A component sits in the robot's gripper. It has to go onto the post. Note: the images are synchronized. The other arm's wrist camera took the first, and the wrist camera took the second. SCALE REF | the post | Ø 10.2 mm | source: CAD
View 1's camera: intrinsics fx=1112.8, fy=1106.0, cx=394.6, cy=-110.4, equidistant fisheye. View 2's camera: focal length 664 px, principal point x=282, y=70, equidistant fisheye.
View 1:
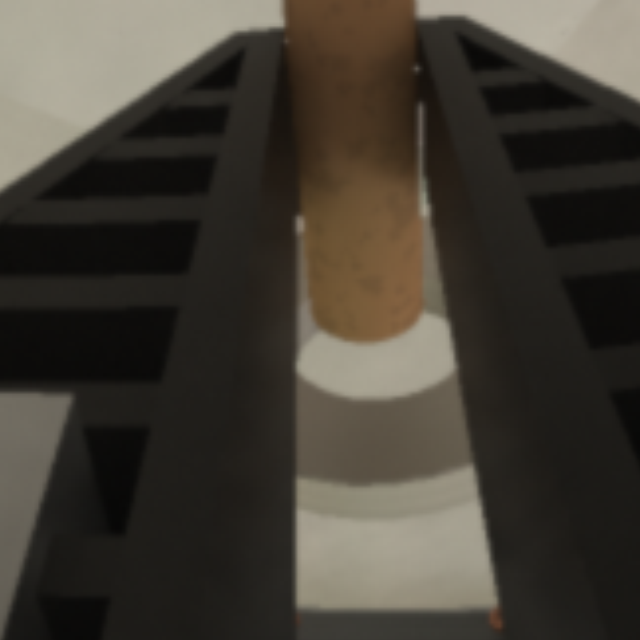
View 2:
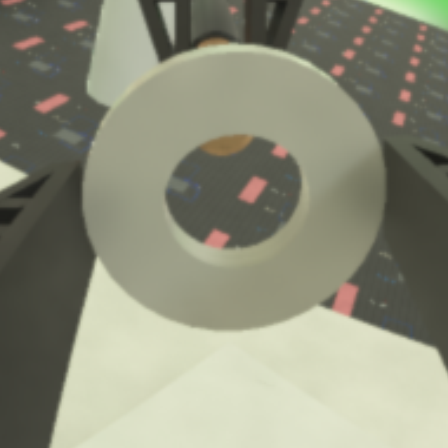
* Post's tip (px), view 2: x=222, y=125
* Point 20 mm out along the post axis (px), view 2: x=228, y=175
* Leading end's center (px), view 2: x=233, y=188
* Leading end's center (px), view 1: x=380, y=331
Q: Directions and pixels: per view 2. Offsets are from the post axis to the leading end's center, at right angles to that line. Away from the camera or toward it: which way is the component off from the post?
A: away
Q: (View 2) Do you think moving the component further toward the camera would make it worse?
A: No
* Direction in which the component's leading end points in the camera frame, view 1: [-0.08, -0.93, -0.35]
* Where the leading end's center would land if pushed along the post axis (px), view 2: x=230, y=167
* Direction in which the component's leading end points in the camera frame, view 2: [-0.17, -0.22, 0.96]
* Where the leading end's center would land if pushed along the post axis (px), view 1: x=376, y=270
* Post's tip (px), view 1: x=367, y=315
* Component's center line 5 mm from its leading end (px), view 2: x=237, y=202
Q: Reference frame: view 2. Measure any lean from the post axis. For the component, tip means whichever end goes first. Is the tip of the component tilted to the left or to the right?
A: The tip is tilted to the left.
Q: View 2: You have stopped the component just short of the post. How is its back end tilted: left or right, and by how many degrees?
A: Right, 3°
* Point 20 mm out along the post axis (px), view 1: x=376, y=456
